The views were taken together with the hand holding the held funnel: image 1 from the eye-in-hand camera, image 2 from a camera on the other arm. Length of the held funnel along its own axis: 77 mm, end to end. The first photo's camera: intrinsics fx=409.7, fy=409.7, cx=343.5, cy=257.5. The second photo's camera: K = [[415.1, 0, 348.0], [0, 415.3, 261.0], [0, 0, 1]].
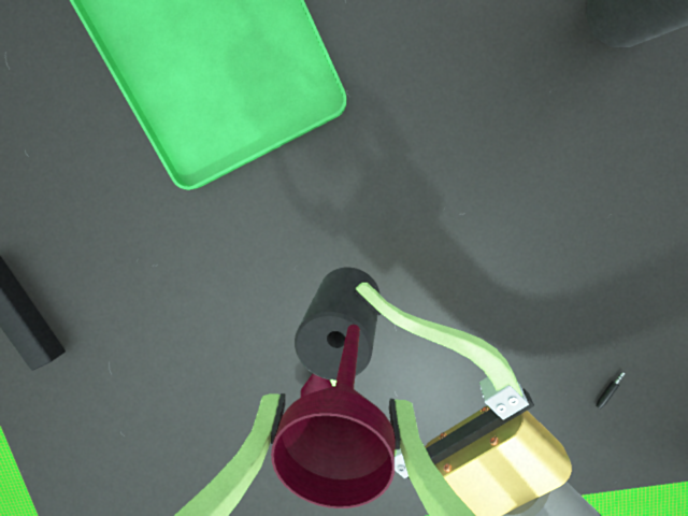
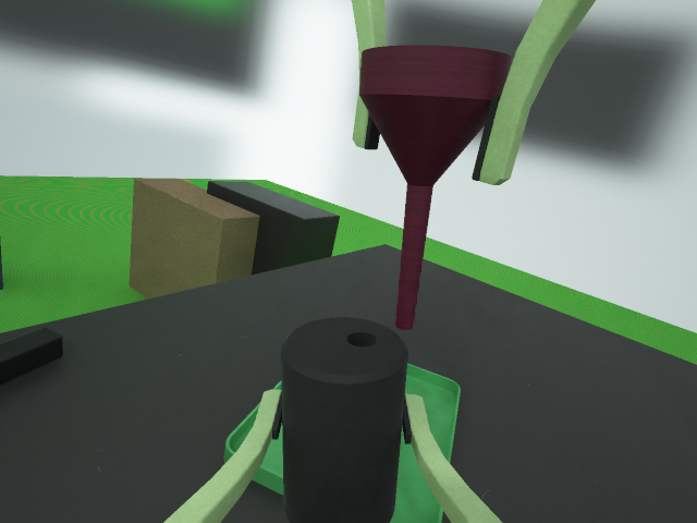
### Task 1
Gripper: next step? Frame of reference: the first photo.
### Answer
Swing the held funnel's tail end 3° to the left, pivoting on its leading end. Shift the held funnel 6.8 mm to the left and 11.4 mm further from the camera. Then slide it straight in.
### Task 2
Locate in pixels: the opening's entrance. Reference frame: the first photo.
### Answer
[336, 339]
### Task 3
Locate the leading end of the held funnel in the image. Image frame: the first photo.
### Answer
[353, 329]
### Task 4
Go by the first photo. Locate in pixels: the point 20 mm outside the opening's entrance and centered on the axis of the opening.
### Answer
[328, 362]
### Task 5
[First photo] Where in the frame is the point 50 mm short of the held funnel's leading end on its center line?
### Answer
[342, 401]
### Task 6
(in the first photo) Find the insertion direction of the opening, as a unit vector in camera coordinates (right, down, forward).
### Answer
[0.15, -0.34, 0.93]
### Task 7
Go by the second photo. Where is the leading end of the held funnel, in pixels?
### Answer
[404, 325]
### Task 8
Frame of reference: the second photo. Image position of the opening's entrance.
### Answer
[361, 339]
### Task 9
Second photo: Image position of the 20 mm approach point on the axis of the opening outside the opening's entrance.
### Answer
[364, 280]
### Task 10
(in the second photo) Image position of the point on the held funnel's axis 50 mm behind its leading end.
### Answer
[422, 165]
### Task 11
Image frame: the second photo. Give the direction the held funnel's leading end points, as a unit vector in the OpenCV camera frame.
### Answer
[-0.05, 0.94, 0.34]
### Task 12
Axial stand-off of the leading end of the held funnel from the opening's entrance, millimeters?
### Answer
5.4 mm
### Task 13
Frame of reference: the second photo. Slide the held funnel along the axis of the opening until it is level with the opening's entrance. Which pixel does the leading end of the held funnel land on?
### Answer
[403, 340]
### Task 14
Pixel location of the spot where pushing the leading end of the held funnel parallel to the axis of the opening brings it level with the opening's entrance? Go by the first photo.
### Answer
[355, 324]
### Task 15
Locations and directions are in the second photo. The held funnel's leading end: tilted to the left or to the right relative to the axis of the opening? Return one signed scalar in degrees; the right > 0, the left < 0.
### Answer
-1
